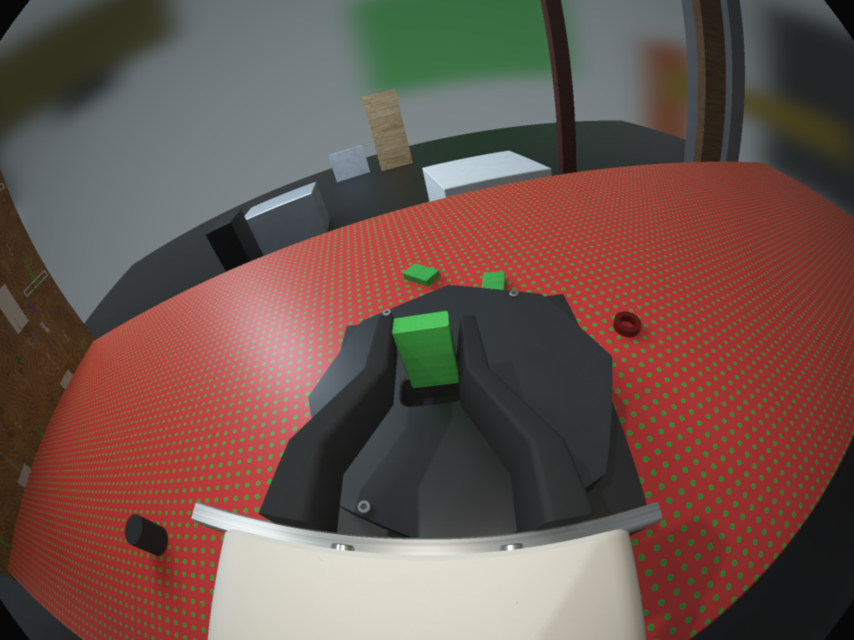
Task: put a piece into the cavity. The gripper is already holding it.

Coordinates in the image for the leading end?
[435, 377]
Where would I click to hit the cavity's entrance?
[432, 388]
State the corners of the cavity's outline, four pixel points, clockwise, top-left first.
[402, 378], [462, 370], [465, 399], [400, 406]
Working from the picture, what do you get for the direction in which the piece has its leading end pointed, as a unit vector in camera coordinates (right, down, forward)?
[0.19, 0.73, 0.65]
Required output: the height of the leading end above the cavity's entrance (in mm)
7
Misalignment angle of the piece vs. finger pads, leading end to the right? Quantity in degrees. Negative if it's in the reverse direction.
11
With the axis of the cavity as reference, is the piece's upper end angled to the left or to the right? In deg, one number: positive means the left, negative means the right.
0
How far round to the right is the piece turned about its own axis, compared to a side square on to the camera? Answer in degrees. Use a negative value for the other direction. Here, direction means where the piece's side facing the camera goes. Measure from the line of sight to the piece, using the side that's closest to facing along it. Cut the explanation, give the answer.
-11
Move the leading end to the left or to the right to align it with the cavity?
Left
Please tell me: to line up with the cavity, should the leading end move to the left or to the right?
Left
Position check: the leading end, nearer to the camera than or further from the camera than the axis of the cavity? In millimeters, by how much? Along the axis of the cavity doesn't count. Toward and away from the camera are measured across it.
1 mm nearer
